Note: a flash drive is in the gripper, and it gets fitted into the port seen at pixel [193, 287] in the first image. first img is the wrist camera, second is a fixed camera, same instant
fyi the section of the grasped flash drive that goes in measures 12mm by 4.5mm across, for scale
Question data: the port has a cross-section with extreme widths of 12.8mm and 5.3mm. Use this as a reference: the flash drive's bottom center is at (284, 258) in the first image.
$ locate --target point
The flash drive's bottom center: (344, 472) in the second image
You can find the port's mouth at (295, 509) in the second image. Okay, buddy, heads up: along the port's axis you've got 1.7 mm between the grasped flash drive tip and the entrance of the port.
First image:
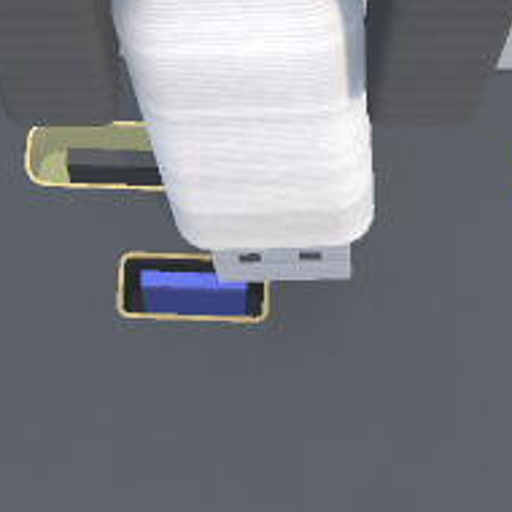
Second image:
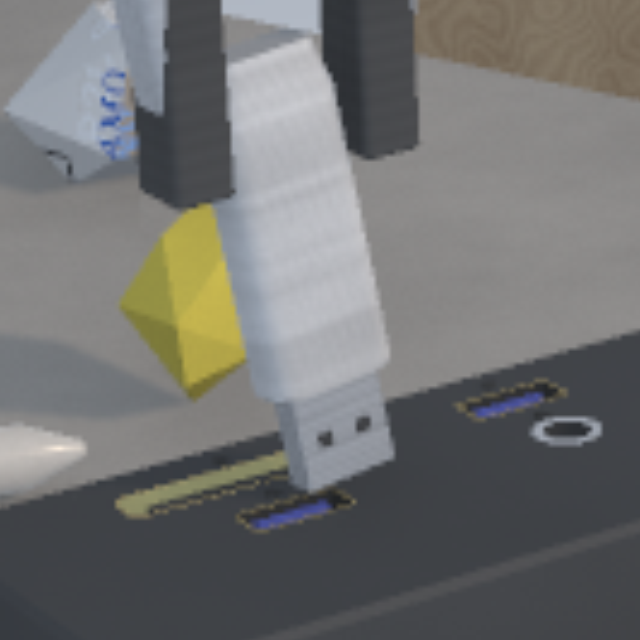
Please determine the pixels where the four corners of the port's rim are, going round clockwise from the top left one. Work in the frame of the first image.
(124, 256), (264, 261), (262, 317), (121, 312)

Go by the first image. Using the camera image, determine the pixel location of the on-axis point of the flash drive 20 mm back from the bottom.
(267, 162)

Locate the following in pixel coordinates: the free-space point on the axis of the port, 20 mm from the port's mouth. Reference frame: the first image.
(190, 221)

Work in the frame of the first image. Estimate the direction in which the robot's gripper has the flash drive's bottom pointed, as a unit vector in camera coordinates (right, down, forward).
[0.09, 0.44, 0.90]

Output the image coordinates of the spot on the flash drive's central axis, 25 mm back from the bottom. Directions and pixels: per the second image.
(301, 276)

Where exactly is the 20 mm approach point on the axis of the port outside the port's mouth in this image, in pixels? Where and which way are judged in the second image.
(286, 351)

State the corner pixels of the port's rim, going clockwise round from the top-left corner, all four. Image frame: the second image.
(236, 516), (331, 488), (354, 503), (258, 531)

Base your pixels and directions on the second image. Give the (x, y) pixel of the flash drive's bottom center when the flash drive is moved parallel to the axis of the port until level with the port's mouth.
(344, 485)

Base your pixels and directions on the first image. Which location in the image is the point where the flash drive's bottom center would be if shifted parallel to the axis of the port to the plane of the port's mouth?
(283, 263)

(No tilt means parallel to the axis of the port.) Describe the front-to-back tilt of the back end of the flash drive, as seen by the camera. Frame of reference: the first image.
Leaning away from the camera

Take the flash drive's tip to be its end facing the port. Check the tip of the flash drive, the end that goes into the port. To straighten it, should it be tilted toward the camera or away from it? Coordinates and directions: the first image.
Away from it

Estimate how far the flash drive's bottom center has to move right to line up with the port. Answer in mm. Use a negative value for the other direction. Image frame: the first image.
-8

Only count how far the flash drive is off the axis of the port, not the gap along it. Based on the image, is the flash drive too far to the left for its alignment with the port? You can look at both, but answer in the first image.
No

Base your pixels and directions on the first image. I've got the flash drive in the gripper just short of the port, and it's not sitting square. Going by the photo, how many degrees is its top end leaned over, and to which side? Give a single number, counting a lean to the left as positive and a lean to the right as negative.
6°

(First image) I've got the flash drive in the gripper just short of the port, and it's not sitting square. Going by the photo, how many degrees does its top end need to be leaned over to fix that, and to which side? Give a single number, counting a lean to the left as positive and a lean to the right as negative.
-6°

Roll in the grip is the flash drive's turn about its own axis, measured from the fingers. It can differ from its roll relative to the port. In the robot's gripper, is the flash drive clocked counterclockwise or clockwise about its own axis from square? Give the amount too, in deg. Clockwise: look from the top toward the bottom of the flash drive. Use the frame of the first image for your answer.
0 degrees

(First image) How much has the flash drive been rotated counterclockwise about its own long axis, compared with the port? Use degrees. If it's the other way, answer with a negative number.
+2

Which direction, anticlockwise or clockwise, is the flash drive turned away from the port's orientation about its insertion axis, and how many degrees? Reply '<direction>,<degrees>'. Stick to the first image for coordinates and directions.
anticlockwise,2

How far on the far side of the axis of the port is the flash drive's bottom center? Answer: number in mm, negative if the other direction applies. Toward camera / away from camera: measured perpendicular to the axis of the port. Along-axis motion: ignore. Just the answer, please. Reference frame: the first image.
+3

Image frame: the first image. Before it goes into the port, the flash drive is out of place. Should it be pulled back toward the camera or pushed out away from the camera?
Pulled back
